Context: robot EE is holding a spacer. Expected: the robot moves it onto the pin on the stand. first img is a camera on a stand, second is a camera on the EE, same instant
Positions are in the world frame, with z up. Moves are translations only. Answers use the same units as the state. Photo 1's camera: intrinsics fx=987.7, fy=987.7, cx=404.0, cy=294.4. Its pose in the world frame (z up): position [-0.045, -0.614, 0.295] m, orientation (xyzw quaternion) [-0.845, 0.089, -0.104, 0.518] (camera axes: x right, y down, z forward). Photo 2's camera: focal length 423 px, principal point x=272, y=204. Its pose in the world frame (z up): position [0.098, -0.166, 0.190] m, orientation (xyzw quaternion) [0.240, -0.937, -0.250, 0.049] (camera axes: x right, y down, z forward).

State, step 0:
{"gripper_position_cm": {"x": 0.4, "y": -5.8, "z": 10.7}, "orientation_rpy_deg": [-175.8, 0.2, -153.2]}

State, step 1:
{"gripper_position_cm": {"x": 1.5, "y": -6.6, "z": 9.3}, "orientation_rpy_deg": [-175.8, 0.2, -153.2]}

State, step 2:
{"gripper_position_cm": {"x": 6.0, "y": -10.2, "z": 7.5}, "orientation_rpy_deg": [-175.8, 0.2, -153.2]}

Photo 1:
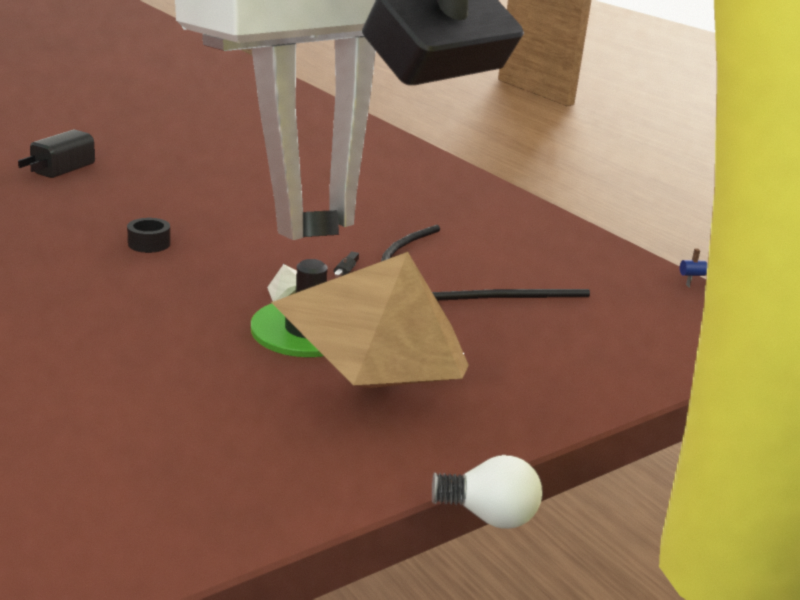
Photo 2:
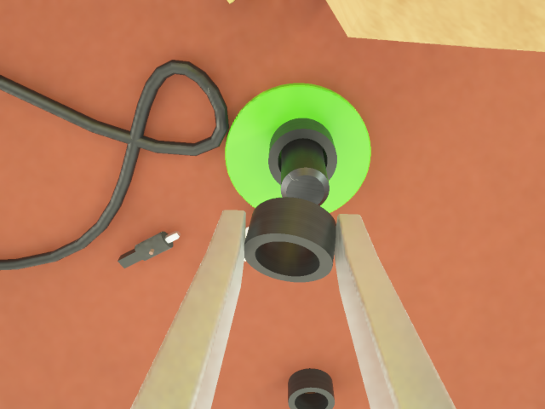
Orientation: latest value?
[-175.8, 0.2, -153.2]

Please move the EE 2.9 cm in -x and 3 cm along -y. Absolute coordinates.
{"x": 3.1, "y": -13.2, "z": 7.5}
